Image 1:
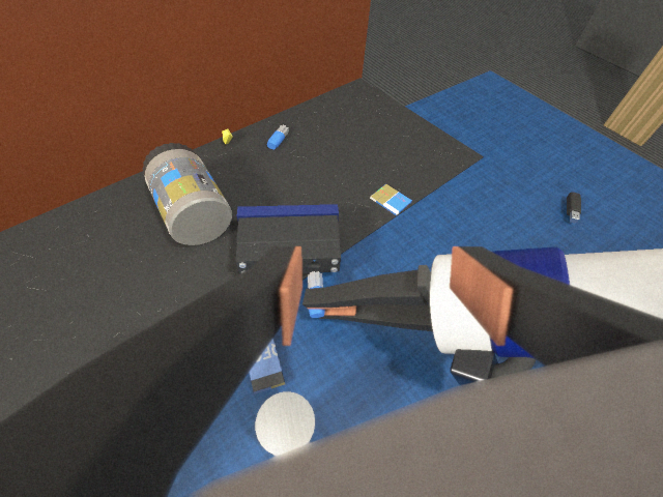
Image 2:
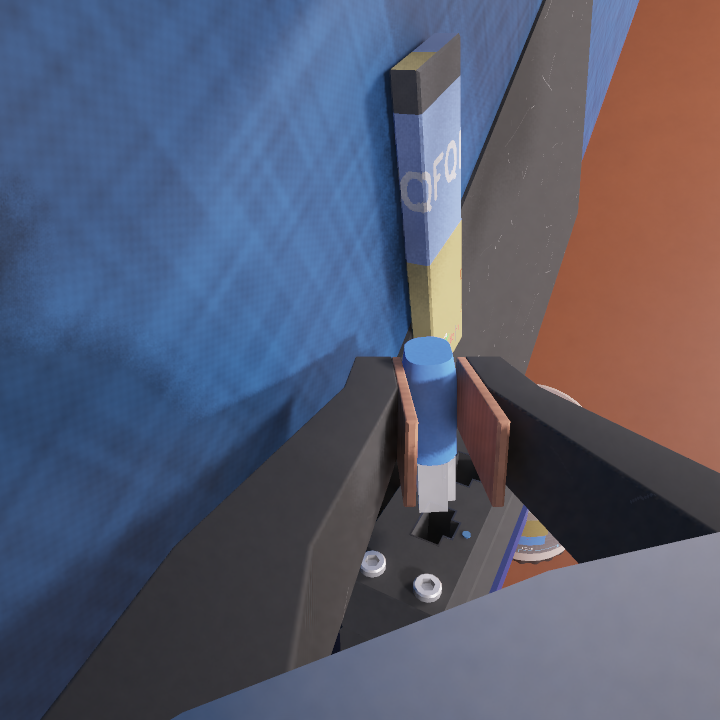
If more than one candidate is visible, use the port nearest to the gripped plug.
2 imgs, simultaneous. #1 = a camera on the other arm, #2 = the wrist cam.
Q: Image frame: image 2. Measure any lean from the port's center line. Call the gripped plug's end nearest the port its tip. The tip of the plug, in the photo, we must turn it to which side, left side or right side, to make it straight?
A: left
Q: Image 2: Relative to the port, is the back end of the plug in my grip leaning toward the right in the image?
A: No
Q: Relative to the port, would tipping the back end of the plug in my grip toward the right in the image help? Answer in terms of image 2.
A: Yes
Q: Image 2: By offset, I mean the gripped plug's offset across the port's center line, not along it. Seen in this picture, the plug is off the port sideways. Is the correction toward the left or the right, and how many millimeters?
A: Toward the right, 1.2 mm
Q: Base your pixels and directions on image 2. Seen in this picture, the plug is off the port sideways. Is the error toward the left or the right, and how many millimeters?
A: Toward the left, 1.2 mm
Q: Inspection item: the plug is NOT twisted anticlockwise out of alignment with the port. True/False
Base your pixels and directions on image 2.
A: False
